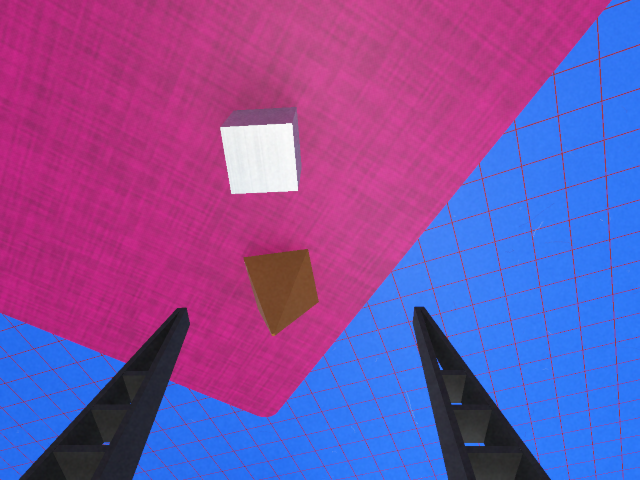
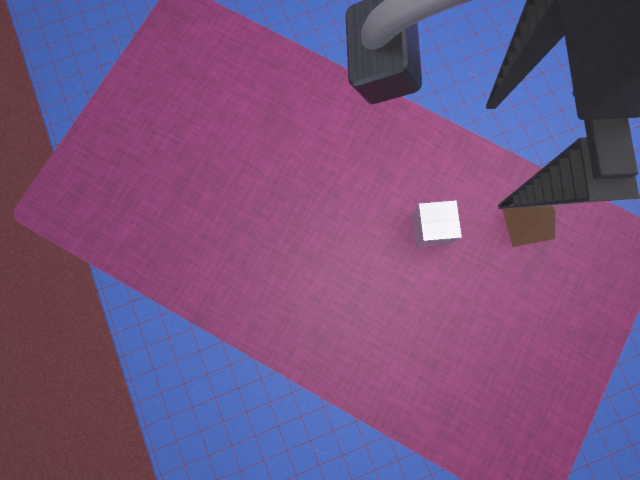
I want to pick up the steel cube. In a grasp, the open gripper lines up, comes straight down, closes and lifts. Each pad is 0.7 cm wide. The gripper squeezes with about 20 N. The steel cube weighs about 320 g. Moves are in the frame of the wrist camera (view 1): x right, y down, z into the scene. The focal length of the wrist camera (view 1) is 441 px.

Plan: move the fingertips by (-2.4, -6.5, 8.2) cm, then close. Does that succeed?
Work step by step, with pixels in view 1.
Open fingertips: (189, 160) and (332, 158)
Their height above the table: 2.9 cm
Way in: clear.
The fingers overlap it by 0.5 cm from their tips.
Width at the pads: 3.4 cm
Once gripped, the pads press on it head-on.
Weight: about 320 g
Center of mass: (264, 149), 0.1 cm horizontally from the middle of where it's gripped
The pads can hold that.
Answer: Yes.

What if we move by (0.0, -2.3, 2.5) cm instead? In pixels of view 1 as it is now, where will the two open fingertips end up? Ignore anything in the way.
(208, 244) and (399, 242)

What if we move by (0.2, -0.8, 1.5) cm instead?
(206, 287) and (410, 286)
